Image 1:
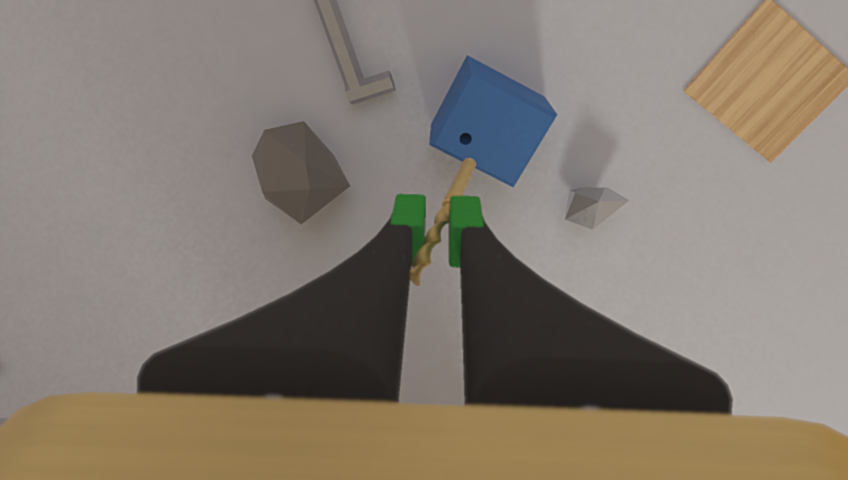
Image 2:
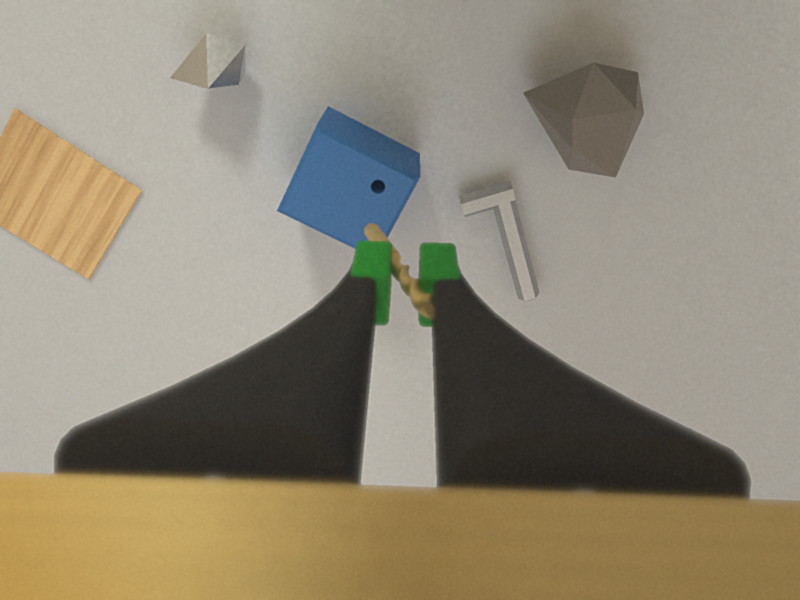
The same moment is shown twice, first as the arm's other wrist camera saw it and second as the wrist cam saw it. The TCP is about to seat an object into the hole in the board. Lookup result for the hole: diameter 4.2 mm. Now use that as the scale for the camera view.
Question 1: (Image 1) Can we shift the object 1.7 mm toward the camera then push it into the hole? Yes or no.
No. That move goes the wrong way. Swing the object's tail end 13° right and 4° toward the camera, pivoting on its leading end. Move the object 1.7 mm away from the camera. Then push it straight in.
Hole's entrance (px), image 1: (465, 138)
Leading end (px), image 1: (469, 163)
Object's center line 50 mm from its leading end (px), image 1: (425, 254)
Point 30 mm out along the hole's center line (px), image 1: (468, 166)
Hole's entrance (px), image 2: (378, 186)
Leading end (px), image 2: (371, 230)
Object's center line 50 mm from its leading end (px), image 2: (416, 292)
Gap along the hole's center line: 32.5 mm
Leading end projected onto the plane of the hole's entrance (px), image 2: (377, 192)
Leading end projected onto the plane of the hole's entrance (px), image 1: (466, 133)
